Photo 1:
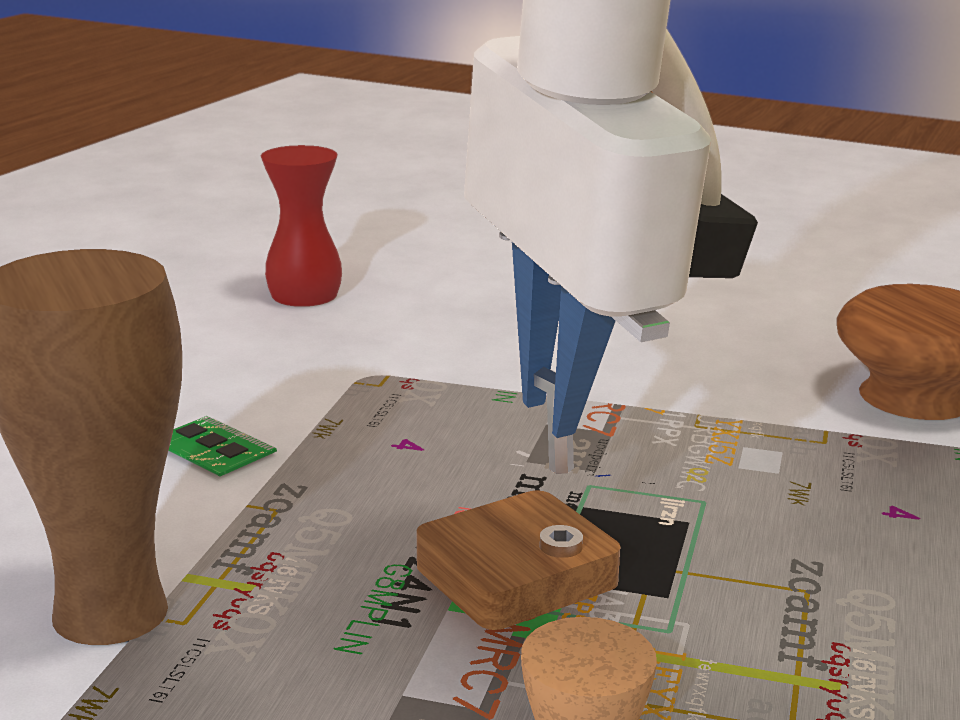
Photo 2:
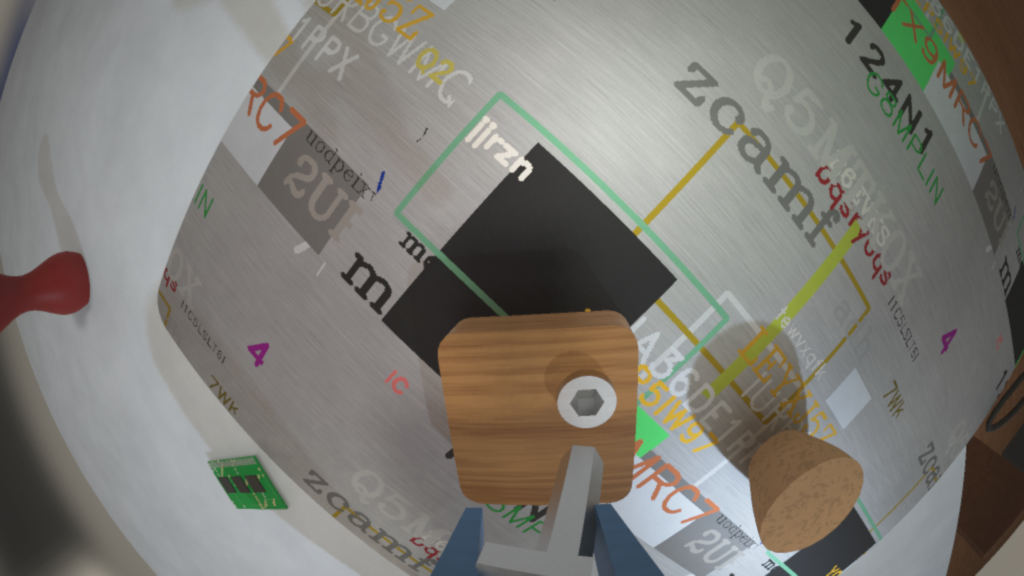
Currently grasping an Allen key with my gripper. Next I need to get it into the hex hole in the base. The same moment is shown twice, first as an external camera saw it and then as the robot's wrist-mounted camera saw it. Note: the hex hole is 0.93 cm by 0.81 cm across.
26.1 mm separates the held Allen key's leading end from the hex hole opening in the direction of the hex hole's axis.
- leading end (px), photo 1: [561, 470]
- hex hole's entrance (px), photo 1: [561, 535]
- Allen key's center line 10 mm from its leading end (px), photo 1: [560, 444]
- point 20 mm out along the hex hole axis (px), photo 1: [563, 487]
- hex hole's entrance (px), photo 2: [587, 402]
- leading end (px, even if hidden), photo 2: [582, 459]
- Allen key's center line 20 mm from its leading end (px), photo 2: [569, 526]
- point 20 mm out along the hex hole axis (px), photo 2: [590, 444]
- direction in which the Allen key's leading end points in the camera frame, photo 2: [0.26, -0.18, 0.95]
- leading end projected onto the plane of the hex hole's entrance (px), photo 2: [579, 402]
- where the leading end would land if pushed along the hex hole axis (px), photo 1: [559, 533]
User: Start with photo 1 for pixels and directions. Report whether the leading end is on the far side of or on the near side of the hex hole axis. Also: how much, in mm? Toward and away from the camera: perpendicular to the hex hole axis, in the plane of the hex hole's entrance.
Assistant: far side, 2 mm
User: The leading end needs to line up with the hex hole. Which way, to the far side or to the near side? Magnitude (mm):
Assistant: near side, 2 mm
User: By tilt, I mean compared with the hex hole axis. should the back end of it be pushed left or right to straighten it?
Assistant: right
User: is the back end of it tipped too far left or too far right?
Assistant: left
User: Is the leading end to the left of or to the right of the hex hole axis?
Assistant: left
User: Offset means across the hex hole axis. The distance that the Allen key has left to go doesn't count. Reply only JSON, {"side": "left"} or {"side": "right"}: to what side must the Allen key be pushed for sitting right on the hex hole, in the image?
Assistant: {"side": "right"}
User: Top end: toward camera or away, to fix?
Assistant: toward
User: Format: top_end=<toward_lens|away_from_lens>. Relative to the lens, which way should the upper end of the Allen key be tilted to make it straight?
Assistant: top_end=toward_lens
